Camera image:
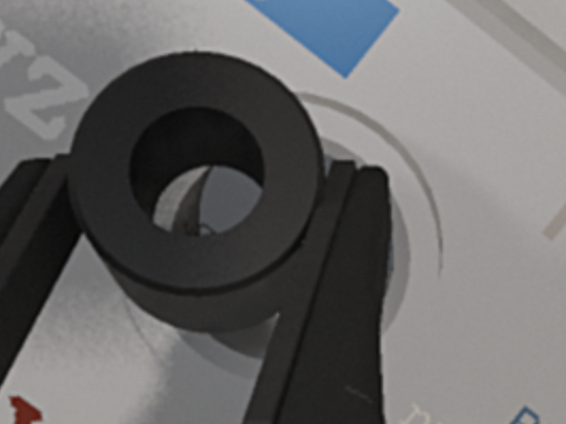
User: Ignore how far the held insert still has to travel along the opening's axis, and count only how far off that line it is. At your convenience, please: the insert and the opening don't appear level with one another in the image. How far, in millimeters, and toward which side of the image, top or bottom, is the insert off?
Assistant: Toward the top, 3.6 mm

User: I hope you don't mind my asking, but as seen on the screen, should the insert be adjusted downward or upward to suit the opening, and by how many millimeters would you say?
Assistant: Downward, 3.6 mm

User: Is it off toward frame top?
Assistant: Yes

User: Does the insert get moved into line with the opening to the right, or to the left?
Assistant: right

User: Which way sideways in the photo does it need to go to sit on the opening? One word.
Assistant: right

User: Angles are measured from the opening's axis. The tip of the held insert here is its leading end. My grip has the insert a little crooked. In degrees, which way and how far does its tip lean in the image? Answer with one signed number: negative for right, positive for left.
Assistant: 5°

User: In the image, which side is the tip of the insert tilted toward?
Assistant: Left

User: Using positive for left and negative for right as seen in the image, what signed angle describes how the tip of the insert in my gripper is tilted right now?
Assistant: 5°

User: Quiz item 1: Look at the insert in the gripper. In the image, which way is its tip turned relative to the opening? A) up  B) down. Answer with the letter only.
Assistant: B
